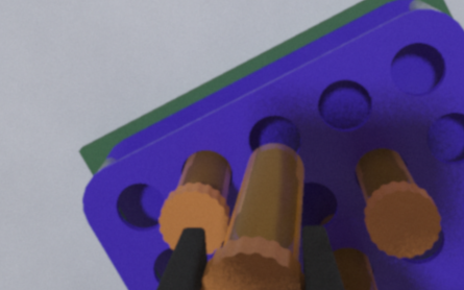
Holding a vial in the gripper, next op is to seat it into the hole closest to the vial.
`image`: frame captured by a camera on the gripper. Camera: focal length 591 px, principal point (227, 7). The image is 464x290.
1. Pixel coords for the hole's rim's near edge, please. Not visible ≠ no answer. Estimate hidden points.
(274, 115)
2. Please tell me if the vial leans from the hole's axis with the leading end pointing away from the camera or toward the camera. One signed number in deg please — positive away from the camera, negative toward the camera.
0
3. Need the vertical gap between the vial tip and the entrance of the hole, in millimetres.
26.7 mm
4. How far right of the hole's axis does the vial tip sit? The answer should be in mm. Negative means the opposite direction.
0.2
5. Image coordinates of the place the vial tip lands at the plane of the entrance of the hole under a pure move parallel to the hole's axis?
(275, 132)
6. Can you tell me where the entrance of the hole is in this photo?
(274, 140)
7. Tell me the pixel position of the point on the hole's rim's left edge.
(248, 140)
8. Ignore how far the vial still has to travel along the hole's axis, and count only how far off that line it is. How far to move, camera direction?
2.5 mm away from the camera.
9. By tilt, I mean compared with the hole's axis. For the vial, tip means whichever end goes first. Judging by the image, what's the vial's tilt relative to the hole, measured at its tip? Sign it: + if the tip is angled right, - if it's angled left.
4°
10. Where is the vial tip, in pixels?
(275, 168)
